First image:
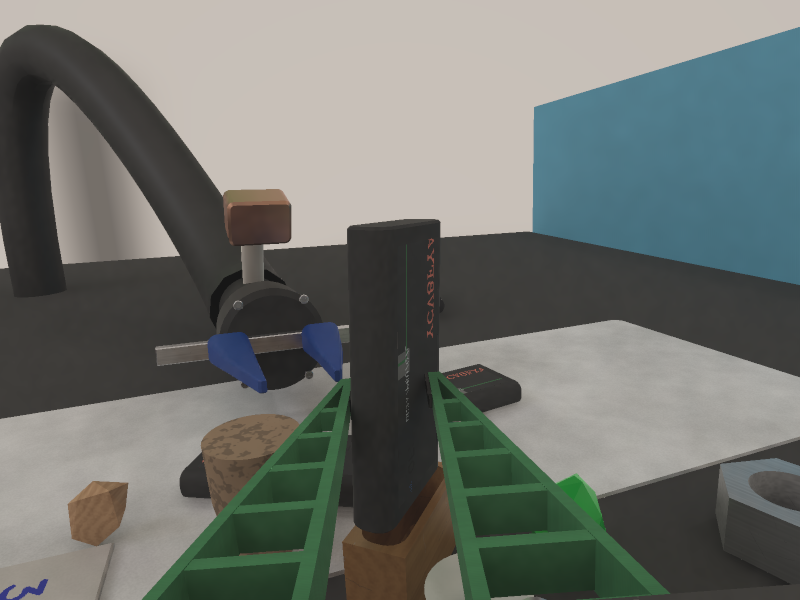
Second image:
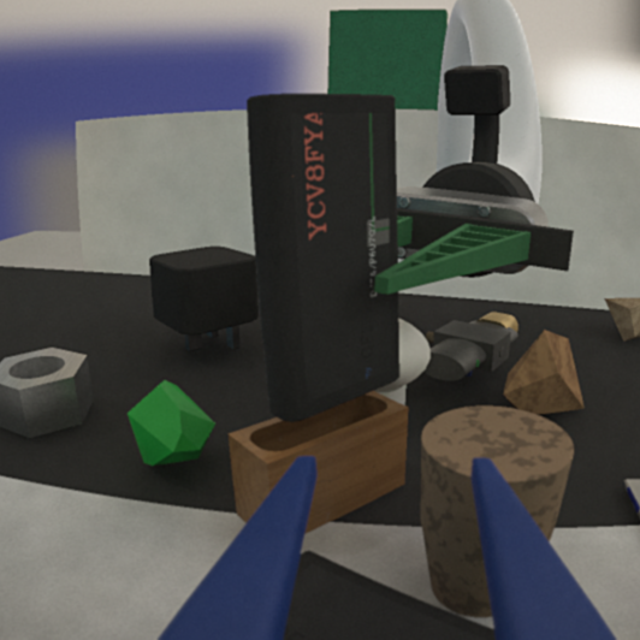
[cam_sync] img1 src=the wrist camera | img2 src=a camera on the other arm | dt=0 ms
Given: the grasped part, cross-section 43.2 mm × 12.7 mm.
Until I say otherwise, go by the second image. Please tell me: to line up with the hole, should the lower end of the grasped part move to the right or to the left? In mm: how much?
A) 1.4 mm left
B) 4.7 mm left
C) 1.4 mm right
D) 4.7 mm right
B

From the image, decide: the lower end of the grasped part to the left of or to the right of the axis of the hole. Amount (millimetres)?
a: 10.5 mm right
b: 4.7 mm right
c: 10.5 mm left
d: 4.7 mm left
b

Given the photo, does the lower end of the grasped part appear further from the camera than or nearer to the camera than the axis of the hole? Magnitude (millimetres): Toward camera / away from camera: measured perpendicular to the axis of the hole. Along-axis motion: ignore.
further, 4.1 mm

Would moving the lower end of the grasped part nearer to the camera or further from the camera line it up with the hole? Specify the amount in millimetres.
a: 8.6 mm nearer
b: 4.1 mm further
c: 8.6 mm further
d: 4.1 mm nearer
d

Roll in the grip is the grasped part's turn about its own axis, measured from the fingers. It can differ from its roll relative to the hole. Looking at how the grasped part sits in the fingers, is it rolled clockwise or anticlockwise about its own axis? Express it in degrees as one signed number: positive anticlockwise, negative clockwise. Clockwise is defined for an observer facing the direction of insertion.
-24

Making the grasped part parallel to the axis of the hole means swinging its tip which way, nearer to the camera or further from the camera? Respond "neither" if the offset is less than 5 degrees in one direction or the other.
neither

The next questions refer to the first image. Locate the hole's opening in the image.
[407, 499]

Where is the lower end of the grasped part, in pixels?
[399, 492]

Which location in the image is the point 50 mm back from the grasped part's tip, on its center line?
[398, 334]

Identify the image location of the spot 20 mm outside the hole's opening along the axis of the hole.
[404, 442]

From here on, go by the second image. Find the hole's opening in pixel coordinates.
[321, 420]

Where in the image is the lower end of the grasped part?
[338, 394]

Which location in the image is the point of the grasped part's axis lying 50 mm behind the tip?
[329, 218]

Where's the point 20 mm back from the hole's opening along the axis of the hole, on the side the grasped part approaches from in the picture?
[321, 354]

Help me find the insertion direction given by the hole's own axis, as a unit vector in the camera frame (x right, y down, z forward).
[-0.03, 0.95, 0.30]

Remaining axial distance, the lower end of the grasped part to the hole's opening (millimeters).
6.4 mm

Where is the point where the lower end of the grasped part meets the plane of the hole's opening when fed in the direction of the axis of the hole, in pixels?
[338, 414]

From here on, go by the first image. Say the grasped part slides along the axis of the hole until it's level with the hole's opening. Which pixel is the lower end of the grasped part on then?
[400, 510]

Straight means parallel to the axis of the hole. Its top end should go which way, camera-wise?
Toward the camera.

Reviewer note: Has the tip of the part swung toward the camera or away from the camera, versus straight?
The tip has swung 2° toward the camera.
